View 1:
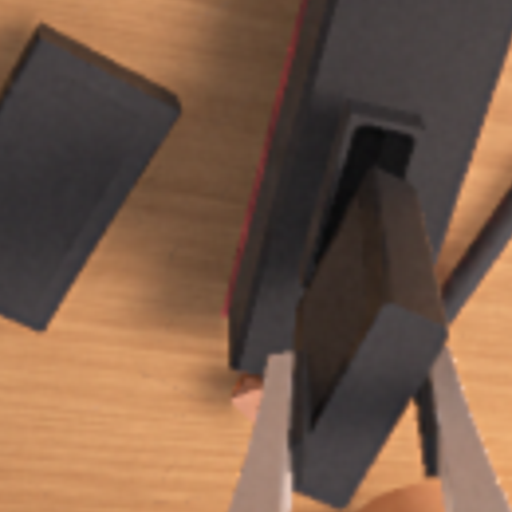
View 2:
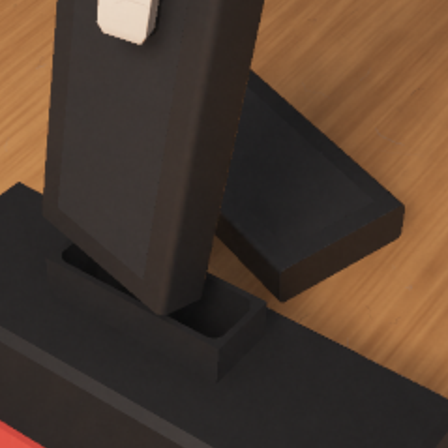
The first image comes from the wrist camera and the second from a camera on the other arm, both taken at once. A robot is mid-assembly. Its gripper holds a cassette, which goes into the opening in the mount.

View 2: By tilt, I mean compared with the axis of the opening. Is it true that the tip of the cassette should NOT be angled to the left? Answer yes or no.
yes
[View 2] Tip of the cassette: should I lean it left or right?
Right.
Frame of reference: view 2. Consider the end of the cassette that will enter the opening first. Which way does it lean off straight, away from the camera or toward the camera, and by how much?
Toward the camera, 2.6°
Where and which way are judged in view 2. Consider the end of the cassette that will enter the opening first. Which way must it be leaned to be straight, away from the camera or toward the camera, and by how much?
Away from the camera, 2.6°
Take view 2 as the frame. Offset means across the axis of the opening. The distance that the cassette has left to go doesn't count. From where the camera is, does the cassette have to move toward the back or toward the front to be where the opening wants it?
front
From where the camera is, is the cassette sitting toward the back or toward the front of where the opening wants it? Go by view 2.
back
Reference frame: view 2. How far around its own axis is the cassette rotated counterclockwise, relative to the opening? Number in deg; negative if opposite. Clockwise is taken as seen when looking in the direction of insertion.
-11.7
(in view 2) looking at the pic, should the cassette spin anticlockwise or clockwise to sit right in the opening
anticlockwise
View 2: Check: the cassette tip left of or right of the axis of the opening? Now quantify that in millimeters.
left, 7 mm
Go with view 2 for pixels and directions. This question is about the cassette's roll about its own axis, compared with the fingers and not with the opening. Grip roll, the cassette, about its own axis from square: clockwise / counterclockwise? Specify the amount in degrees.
clockwise, 29.3 degrees
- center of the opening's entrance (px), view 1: [361, 211]
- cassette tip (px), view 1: [355, 251]
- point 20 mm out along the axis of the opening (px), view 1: [374, 255]
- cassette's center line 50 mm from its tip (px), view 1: [360, 358]
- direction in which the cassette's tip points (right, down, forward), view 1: [-0.02, -0.40, 0.92]
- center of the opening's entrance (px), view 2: [155, 279]
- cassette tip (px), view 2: [120, 253]
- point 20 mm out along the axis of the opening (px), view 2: [154, 198]
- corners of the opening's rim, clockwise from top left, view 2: [55, 257], [99, 222], [257, 303], [216, 342]
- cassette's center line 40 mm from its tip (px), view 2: [145, 70]
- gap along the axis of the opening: 3 mm
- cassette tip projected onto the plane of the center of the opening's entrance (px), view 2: [120, 263]
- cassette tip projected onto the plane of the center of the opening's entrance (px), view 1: [354, 245]
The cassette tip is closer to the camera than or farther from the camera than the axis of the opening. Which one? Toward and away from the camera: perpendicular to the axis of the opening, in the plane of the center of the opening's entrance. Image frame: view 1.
farther
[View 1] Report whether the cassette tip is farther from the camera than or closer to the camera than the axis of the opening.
farther
